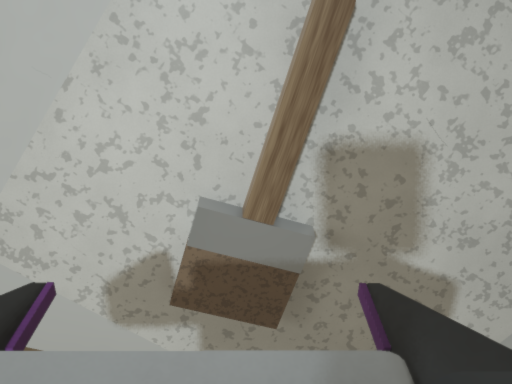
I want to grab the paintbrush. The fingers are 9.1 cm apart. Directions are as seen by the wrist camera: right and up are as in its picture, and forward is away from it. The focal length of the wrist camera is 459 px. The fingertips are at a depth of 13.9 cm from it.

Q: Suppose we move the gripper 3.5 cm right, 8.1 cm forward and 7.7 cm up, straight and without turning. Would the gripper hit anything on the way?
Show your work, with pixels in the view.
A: Path of the gripper's tip: (208, 287) to (299, 90)
Height above the table: 12.4 cm to 1.8 cm
Nothing is in the way.
Answer: No.

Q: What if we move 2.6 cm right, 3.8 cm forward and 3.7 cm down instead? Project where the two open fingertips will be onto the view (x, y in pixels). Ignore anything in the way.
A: (166, 363) and (402, 363)

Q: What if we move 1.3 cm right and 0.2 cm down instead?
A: (97, 293) and (399, 293)

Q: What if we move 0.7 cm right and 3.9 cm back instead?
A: (9, 325) and (427, 325)

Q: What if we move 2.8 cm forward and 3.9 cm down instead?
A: (89, 378) and (341, 377)
